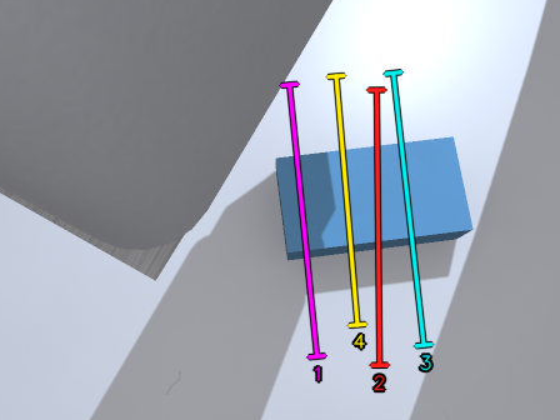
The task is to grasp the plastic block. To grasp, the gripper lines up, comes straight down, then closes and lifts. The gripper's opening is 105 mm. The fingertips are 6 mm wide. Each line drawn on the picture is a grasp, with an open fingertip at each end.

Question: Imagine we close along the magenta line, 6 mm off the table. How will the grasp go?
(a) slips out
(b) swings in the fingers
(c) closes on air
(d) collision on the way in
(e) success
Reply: e
